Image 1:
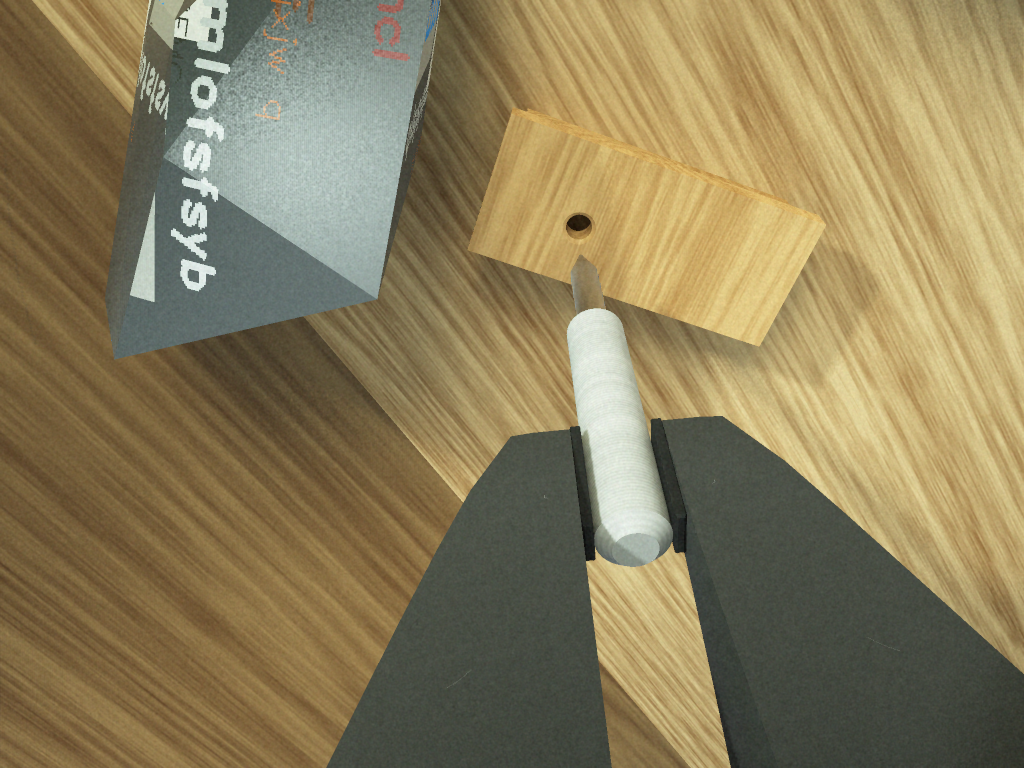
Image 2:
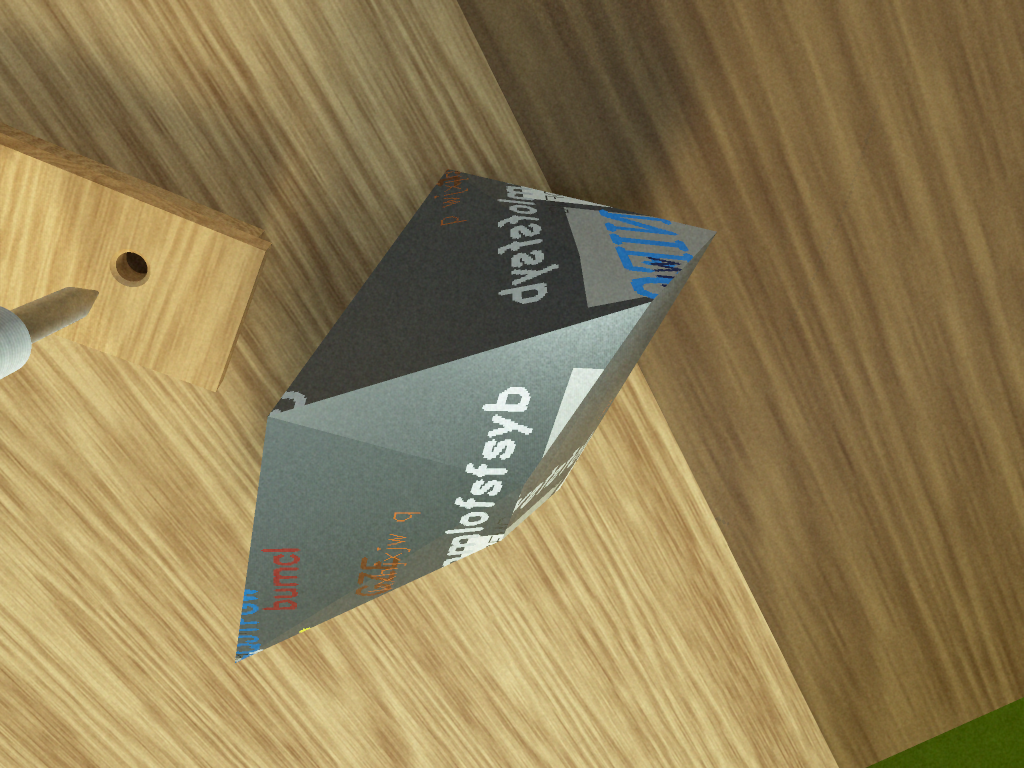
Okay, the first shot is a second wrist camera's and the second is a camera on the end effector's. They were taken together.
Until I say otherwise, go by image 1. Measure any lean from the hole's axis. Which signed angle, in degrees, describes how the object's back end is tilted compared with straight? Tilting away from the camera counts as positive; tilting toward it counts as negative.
+5°
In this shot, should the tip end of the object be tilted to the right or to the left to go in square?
It should be tilted to the right.
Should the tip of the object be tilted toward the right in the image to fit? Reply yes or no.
yes
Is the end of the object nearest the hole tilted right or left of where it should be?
left
